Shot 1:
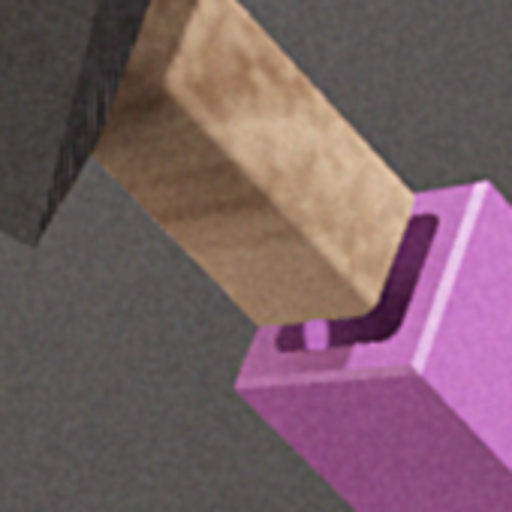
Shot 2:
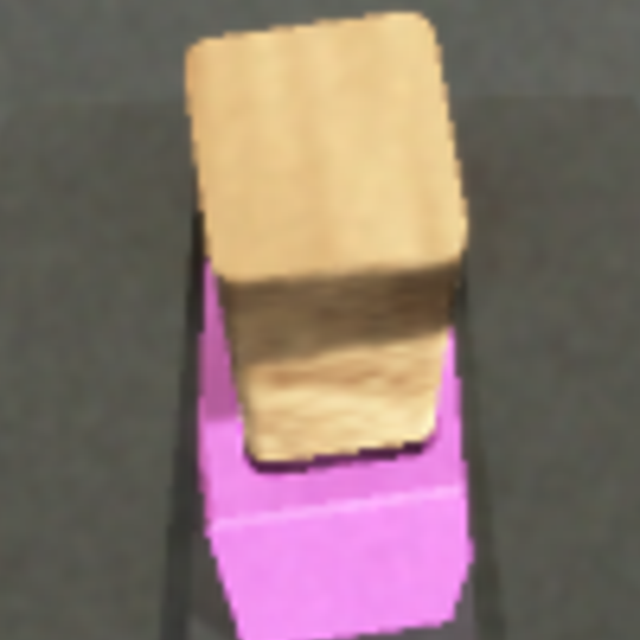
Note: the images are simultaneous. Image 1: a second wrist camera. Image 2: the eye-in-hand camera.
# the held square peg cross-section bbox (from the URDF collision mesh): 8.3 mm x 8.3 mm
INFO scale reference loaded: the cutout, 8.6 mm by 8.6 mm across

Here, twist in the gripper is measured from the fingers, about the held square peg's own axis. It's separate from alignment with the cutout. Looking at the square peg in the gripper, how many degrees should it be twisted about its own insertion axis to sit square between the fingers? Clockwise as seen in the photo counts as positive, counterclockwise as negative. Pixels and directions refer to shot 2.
7.3°

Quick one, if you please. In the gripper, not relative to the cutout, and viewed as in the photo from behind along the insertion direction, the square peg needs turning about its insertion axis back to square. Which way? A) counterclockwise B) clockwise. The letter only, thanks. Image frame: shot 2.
B

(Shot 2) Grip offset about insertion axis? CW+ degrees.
-7.3°
